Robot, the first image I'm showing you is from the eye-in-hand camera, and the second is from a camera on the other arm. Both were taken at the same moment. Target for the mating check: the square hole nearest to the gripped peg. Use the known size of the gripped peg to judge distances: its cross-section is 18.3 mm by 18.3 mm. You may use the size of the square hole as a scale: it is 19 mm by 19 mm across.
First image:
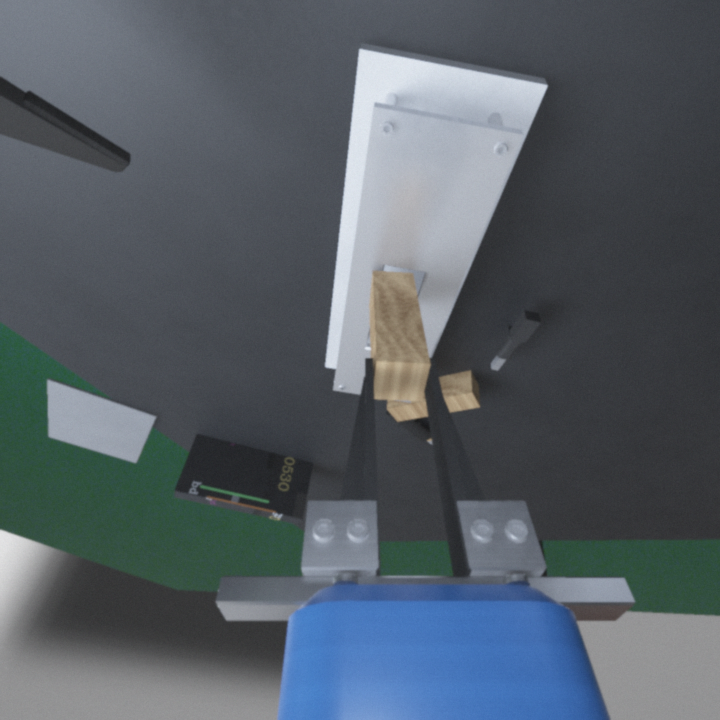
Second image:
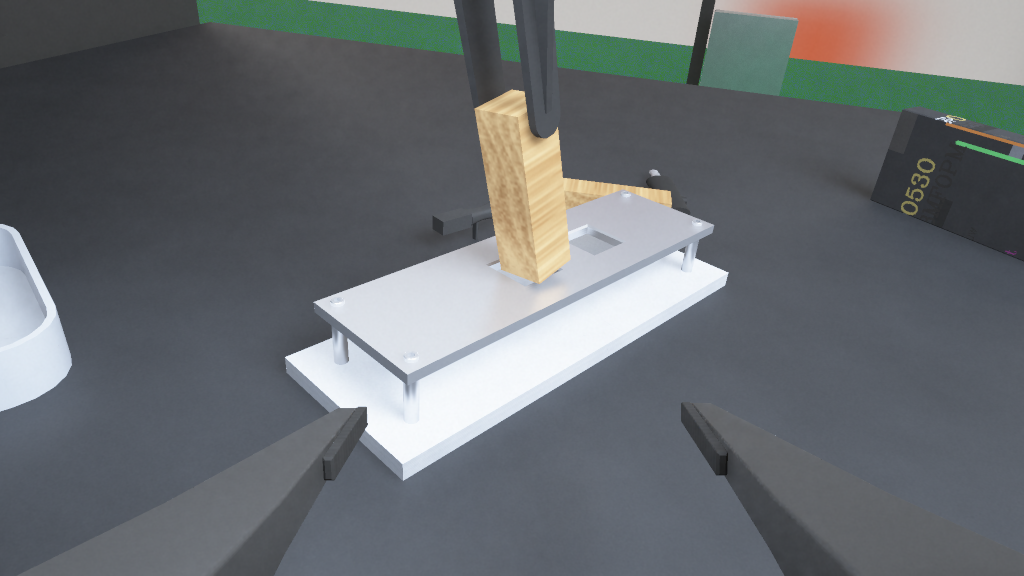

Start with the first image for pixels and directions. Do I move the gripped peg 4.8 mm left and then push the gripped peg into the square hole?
No. That move goes the wrong way. Tilt the gripped peg's back end 6.2 degrees left and 10.6 degrees away from the camera, pivoting on its tip. Twist it 4.1 degrees clockwise, as seen from its back end. Move the gripped peg 4.8 mm right. Then guide it straight in.

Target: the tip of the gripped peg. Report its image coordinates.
(390, 289)

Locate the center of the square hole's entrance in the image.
(401, 285)

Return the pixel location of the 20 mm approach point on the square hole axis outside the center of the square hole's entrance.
(399, 316)

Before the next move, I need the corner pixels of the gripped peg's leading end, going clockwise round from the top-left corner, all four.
(372, 270), (413, 272), (407, 307), (369, 304)

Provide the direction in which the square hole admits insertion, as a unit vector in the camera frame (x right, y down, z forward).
[0.11, -0.78, 0.62]

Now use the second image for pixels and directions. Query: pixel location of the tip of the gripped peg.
(535, 264)

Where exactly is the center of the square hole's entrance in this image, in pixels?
(524, 266)

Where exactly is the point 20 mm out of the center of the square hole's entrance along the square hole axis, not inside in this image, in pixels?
(528, 218)

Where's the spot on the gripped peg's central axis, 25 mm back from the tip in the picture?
(528, 204)

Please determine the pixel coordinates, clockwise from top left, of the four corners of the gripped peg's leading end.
(501, 269), (532, 246), (570, 259), (539, 284)

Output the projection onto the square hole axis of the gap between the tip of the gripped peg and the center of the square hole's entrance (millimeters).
2.8

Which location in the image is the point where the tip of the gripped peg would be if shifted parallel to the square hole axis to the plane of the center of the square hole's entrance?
(535, 271)

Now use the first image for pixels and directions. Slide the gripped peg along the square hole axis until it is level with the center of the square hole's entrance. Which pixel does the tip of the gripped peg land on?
(390, 285)

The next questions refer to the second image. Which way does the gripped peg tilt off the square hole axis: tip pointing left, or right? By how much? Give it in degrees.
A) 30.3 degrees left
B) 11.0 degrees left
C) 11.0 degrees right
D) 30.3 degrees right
C

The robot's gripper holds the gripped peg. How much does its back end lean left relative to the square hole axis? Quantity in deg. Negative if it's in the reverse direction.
11.0
